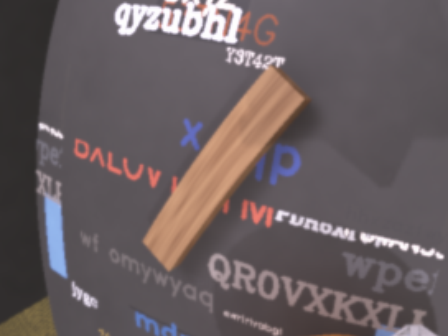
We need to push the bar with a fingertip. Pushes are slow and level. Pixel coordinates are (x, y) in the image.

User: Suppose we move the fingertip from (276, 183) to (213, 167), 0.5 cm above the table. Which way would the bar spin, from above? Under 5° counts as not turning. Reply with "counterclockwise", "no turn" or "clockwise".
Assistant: counterclockwise
